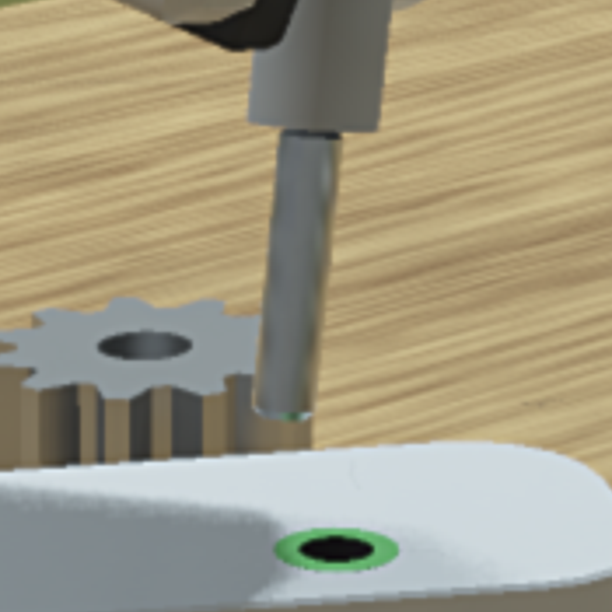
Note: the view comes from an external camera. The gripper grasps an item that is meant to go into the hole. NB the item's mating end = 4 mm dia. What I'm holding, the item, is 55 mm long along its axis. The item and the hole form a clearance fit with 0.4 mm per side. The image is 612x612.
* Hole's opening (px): (336, 549)
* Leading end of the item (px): (282, 417)
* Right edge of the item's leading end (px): (305, 419)
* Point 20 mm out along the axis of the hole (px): (341, 243)
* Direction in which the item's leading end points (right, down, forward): [-0.06, 0.97, 0.24]
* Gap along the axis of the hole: 9 mm
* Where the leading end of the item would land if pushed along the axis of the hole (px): (281, 551)
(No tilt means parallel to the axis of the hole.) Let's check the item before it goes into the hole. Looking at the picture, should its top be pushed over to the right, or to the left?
Left
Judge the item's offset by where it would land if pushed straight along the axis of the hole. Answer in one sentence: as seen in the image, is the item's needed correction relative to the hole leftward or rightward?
Its needed correction is rightward.
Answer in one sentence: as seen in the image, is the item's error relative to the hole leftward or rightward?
Its error is leftward.
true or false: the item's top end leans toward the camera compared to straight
false
